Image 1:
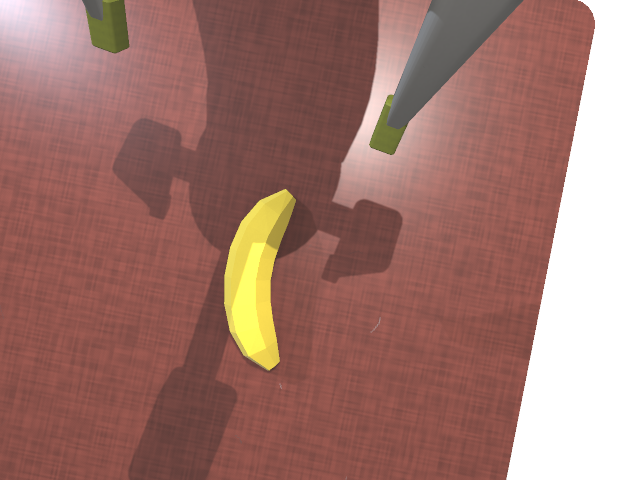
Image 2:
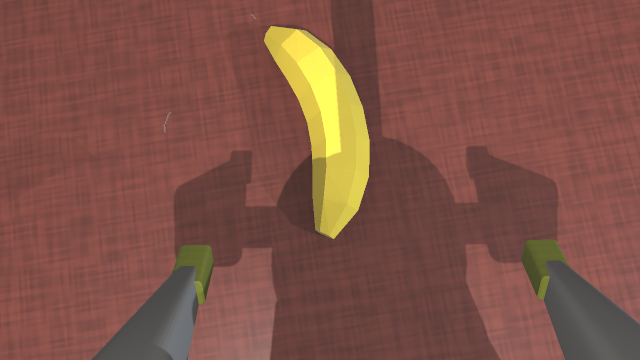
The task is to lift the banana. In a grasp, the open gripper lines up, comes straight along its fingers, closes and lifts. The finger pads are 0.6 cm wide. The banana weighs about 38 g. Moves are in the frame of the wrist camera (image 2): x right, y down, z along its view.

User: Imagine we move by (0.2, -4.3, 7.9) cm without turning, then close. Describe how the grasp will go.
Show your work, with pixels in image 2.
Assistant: Open fingertips: (250, 131) and (460, 127)
Their height above the table: 3.4 cm
Way in: clear.
Between the pads: nothing. They close 1.2 cm short of it.
Answer: The fingers miss it, and close on air.
